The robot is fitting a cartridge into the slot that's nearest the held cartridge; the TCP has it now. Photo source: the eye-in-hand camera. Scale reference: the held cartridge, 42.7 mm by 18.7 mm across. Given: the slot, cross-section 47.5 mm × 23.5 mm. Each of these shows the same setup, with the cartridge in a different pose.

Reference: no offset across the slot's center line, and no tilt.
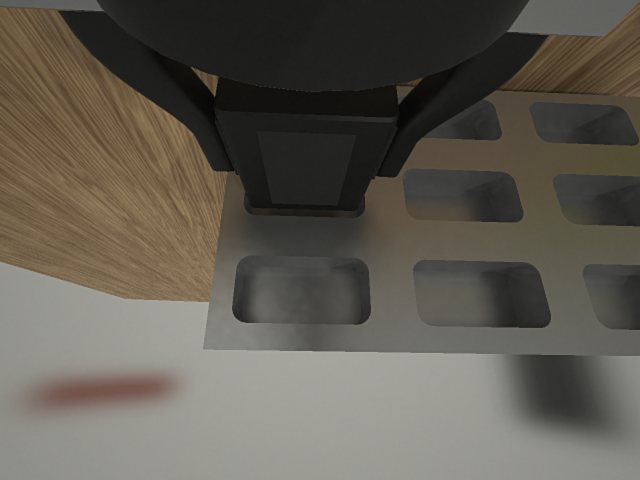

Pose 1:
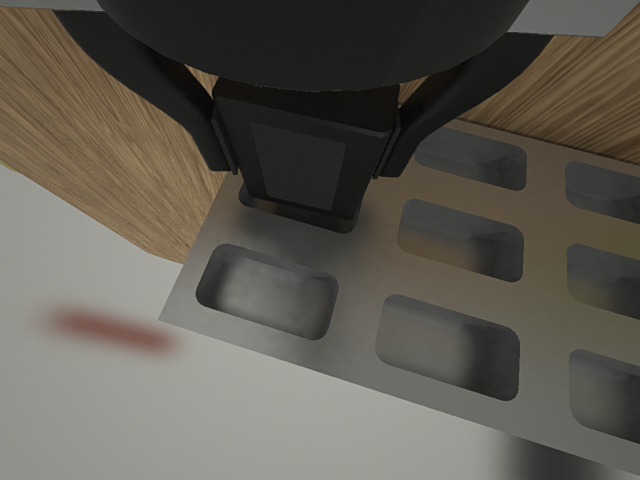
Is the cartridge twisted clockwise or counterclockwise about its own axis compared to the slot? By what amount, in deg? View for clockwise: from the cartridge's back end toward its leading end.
Counterclockwise, 3 degrees
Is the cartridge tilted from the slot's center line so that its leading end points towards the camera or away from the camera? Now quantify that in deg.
0 degrees

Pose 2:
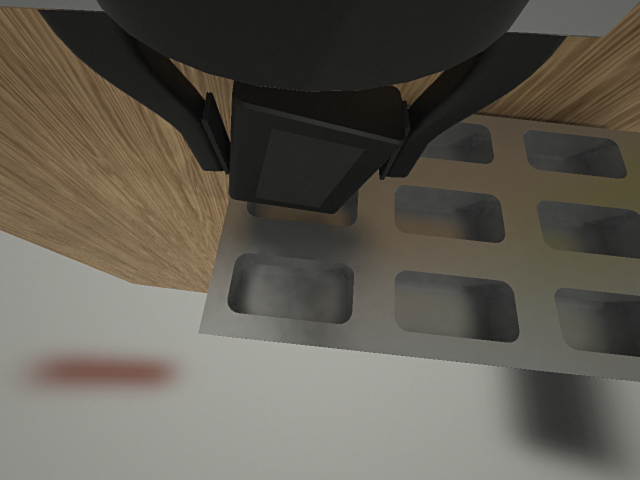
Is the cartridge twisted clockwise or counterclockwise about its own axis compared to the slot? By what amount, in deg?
Counterclockwise, 5 degrees
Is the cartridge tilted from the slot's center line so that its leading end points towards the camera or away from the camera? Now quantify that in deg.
Away, 3 degrees
